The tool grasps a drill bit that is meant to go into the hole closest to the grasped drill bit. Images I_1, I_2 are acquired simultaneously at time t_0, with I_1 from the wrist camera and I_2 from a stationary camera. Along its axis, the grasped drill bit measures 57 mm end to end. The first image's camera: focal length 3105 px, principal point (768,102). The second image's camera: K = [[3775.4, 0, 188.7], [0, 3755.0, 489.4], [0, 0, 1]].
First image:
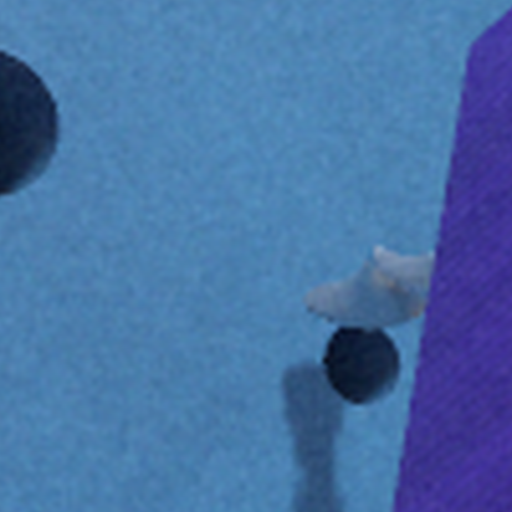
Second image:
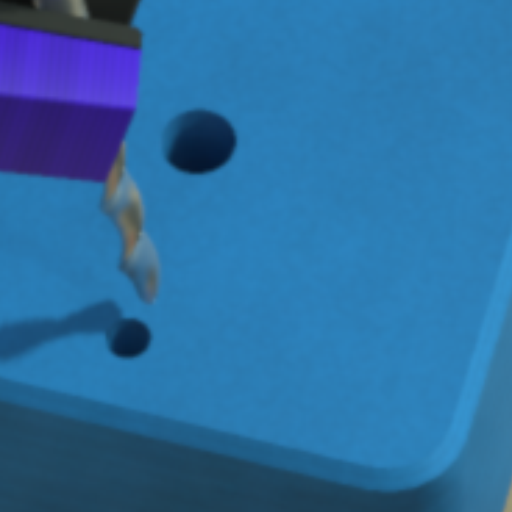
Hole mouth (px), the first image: (362,363)
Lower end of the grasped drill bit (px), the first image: (340,299)
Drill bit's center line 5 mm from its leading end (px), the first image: (390,284)
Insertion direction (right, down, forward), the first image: [-0.56, 0.24, 0.79]
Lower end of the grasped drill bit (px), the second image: (144,288)
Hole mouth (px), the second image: (128,338)
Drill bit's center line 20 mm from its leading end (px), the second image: (102,147)
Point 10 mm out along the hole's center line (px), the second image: (118,274)
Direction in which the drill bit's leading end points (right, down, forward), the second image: [0.15, 0.48, 0.87]
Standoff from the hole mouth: 3 mm
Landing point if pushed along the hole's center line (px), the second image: (147,306)
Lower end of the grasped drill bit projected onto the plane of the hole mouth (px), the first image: (308,312)
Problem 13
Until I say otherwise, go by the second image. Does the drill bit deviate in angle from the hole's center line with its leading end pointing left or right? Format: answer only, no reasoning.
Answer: Right
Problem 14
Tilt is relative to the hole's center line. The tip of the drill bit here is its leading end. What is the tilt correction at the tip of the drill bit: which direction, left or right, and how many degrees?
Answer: Left, 5°
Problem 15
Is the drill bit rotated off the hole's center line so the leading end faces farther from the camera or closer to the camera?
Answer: Closer
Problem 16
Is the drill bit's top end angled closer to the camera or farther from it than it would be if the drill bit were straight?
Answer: It's angled farther from the camera.
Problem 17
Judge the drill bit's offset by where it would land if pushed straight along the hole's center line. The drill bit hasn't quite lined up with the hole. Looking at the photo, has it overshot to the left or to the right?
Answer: It has overshot to the right.
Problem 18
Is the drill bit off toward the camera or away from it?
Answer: away
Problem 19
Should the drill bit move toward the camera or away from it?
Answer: toward
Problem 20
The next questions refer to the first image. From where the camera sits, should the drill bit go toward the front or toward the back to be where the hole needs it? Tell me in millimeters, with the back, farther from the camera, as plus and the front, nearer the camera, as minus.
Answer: +1 mm
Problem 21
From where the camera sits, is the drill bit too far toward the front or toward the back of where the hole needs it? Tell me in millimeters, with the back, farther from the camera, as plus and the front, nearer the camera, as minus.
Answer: -1 mm
